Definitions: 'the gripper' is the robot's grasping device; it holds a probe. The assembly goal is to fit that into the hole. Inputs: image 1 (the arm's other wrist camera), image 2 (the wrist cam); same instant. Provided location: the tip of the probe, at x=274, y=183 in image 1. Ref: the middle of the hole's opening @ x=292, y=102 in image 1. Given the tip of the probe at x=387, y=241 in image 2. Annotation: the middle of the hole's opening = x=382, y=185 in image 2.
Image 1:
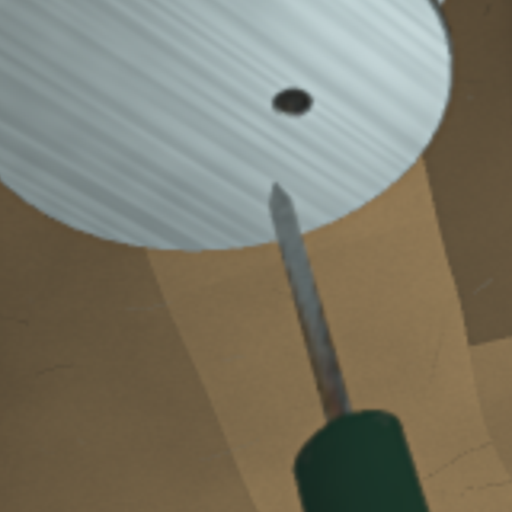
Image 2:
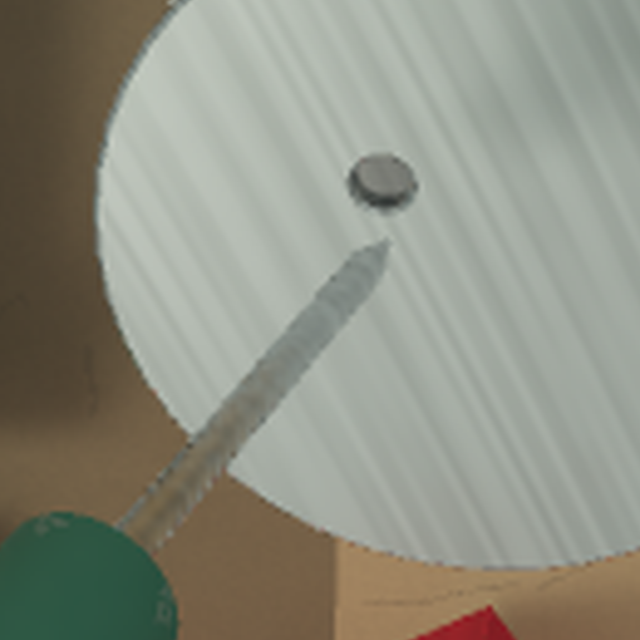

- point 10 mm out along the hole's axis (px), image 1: x=283, y=161
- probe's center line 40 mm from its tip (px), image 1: x=351, y=459
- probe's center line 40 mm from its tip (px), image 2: x=78, y=609
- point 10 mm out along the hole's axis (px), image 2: x=364, y=261
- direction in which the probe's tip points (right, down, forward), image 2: [0.45, -0.59, 0.67]
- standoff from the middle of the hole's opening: 10.9 mm
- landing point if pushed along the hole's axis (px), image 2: x=406, y=159
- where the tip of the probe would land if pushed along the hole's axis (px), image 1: x=284, y=118
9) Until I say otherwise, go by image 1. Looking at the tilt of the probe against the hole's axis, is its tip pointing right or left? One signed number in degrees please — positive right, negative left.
-14
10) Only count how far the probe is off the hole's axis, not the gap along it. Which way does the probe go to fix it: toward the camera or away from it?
Toward the camera, 2.4 mm.
